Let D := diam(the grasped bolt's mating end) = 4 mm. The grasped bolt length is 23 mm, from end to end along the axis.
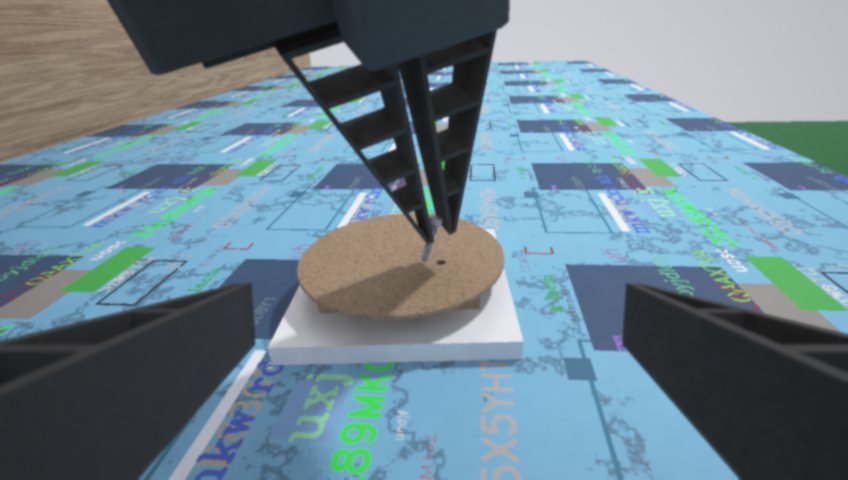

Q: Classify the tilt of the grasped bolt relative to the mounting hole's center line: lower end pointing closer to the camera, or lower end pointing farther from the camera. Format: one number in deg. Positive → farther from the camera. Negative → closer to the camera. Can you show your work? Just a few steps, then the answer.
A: If it were straight, the grasped bolt would be seen about 60° from end-on
It's seen about 68° from end-on
Its tail end leans 68 - 60 = 8° farther from the camera, so its lower end points closer to the camera
So: -8
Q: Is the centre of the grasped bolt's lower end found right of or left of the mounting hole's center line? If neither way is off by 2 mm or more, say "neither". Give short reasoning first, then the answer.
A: Lower end at (424, 260), mounting hole at (440, 262)
Gap along the axis ≈ 3.1 mm
Pushed straight in, it lands at (424, 265)
Its miss has a component of 16.5 px left
Scale that way ≈ 1.99 px/mm
Offset = 16.5 / 1.99 = 8.3 mm
So: Left
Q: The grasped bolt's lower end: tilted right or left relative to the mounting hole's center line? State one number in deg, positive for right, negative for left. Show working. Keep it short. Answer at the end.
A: Lower end at (424, 260)
20 mm back along its center line: (435, 223)
If it were straight, that would be at (422, 224)
The difference has a component of 12.6 px right
At about 2.09 px/mm, that's 12.6 / 2.09 = 6.0 mm
Its tail end leans asin(6.0 / 20) = 17° that way, so its lower end points left
So: -17
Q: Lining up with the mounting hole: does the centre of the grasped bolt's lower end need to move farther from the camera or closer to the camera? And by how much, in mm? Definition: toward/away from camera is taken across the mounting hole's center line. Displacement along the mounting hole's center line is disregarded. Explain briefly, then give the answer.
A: Lower end at (424, 260), mounting hole at (440, 262)
Gap along the axis ≈ 3.1 mm
Pushed straight in, it lands at (424, 265)
Its miss has a component of 2.8 px closer to the camera
Scale that way ≈ 1.01 px/mm
Offset = 2.8 / 1.01 = 2.8 mm
So: 2.8 mm farther
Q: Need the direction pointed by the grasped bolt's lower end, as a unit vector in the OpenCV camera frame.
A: [-0.27, 0.91, 0.32]
